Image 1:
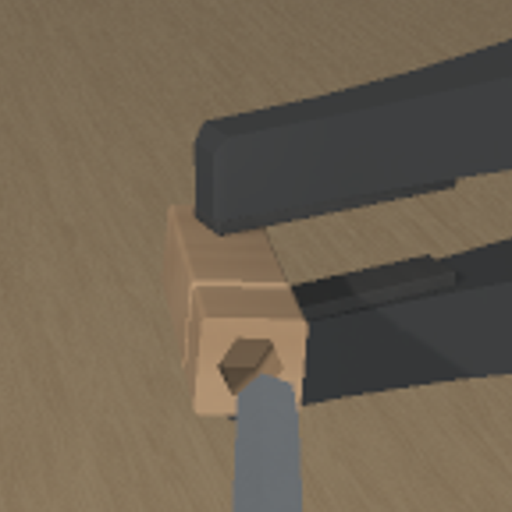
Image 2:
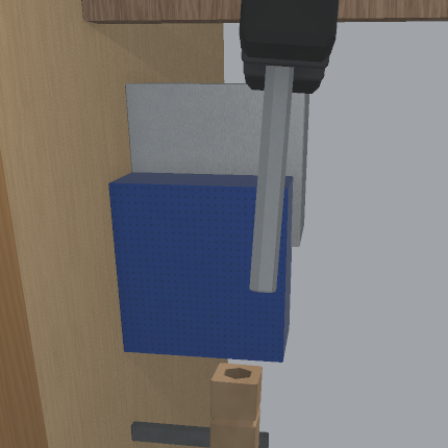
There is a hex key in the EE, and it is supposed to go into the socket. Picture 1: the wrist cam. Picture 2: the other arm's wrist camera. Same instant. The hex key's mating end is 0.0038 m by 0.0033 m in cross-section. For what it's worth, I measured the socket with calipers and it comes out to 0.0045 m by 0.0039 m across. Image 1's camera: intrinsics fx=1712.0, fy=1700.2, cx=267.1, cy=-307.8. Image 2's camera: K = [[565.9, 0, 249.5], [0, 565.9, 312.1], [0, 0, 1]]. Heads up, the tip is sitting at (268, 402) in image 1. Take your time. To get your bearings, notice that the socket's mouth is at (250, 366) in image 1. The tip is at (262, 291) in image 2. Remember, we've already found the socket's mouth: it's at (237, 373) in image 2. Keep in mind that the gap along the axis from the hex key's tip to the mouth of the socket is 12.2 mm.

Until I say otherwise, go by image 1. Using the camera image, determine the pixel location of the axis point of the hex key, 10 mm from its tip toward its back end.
(268, 480)
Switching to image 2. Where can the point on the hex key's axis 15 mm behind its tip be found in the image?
(271, 182)
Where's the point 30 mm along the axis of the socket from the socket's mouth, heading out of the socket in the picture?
(245, 159)
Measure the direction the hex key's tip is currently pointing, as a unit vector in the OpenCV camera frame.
[-0.07, 0.99, 0.13]
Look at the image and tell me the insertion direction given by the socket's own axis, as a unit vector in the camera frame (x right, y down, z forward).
[-0.04, 0.96, 0.28]
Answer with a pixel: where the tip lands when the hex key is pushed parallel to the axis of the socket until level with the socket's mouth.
(258, 372)
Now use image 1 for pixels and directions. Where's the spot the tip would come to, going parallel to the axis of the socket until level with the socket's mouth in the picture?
(239, 322)
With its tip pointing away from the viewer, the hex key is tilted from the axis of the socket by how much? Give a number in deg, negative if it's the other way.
+4
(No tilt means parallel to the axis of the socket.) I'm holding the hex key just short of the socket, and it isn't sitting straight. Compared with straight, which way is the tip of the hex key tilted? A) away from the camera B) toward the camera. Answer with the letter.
A
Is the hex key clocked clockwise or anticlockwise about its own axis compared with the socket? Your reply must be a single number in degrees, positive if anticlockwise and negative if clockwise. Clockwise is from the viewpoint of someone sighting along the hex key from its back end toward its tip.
-14
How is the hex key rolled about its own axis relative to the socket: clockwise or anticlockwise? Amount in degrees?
14 degrees clockwise
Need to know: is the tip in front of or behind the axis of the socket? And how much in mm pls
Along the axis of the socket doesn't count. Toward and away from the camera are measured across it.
3.2 mm in front
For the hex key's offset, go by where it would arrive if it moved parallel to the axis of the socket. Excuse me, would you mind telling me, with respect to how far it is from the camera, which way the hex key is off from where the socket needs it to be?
Too near the camera
